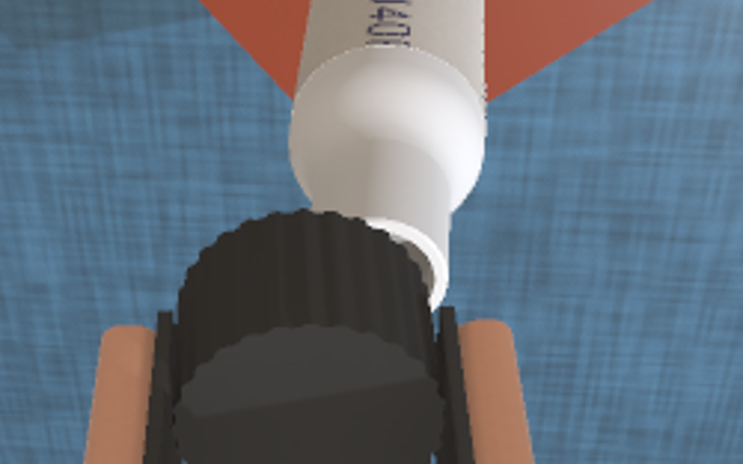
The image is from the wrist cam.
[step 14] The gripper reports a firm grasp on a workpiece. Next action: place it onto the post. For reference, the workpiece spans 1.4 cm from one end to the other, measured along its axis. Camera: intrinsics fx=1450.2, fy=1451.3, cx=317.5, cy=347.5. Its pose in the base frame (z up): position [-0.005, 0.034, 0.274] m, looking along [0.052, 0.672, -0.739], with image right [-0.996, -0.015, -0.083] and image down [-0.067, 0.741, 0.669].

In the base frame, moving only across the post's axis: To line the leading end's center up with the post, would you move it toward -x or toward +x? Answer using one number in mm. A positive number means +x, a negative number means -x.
-5.6
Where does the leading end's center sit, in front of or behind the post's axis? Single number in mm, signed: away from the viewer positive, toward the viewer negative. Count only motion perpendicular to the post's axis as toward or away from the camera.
-8.2
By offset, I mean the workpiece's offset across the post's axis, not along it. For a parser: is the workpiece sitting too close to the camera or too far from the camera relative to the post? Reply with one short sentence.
It is too close to the camera.
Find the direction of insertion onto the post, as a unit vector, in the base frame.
[0.00, 0.00, -1.00]
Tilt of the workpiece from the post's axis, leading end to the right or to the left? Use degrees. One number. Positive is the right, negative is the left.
-7
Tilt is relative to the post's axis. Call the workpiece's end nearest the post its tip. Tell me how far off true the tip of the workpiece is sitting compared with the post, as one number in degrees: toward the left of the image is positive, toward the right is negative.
7°
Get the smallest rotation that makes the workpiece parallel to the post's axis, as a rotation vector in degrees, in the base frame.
[0, 7, 0]
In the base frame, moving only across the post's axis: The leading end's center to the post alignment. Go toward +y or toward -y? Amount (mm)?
8.5 mm +y
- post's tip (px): (374, 278)
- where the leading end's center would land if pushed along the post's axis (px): (318, 203)
